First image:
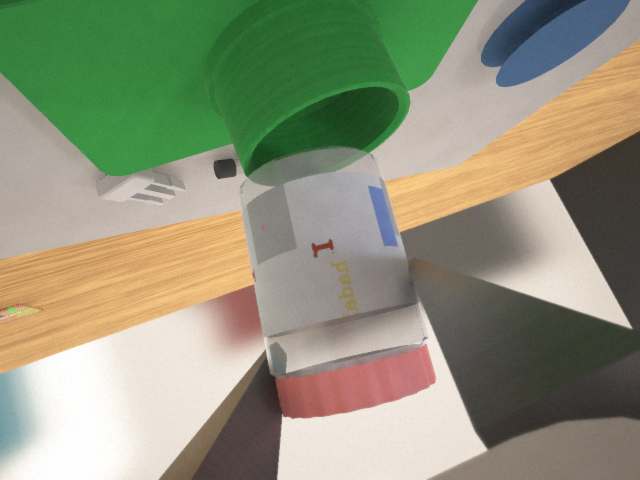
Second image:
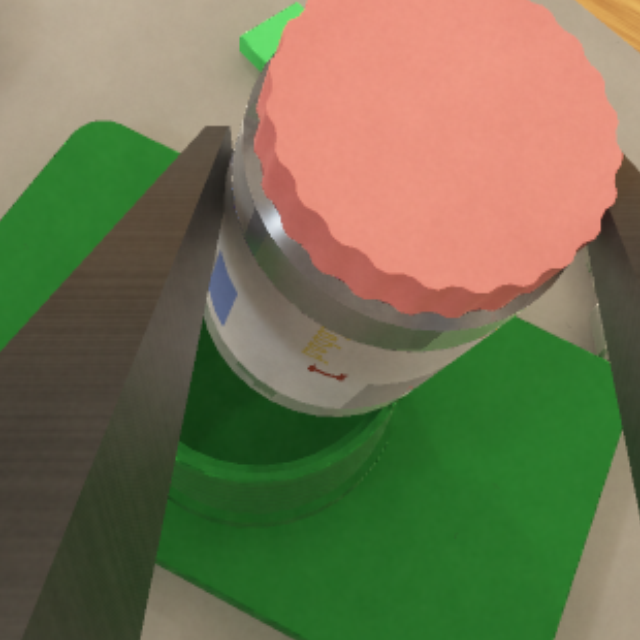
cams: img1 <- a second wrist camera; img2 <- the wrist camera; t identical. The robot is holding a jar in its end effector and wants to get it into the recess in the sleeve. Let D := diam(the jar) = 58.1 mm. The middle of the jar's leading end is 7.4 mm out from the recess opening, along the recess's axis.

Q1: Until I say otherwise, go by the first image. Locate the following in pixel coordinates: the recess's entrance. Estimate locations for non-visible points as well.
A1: (328, 143)
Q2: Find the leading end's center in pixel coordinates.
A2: (309, 180)
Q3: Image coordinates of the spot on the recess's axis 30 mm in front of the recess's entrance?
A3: (358, 213)
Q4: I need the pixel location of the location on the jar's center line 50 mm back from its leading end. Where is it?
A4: (337, 301)
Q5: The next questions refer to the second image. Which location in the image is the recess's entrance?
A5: (264, 325)
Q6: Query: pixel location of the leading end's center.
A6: (330, 286)
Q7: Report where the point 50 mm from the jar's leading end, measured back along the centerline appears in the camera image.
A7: (390, 200)
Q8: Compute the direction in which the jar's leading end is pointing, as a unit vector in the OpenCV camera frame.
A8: [-0.28, 0.43, 0.86]
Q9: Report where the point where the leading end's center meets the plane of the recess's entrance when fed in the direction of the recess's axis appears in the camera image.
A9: (327, 299)
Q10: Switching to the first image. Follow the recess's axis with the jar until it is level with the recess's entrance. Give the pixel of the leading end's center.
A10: (302, 165)
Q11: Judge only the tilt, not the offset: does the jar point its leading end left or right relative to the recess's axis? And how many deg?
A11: Right, 9°
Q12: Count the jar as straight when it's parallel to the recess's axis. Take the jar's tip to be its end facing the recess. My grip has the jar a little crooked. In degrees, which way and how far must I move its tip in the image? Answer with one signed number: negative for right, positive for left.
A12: 9°
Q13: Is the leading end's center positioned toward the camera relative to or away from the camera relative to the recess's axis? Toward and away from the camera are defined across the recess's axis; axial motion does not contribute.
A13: Away
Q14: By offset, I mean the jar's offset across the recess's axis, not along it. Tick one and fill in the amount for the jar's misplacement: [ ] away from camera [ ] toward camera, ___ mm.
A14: Away from camera, 9.2 mm
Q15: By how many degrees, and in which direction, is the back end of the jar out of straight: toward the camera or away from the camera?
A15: 4°, toward the camera
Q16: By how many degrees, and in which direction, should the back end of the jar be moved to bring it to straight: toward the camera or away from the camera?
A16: 4°, away from the camera
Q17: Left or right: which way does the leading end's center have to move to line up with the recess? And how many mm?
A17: Right, 12.7 mm
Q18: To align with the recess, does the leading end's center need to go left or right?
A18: Right
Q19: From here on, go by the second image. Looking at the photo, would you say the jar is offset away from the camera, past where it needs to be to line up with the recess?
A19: Yes
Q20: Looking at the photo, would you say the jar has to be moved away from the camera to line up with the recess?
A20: No
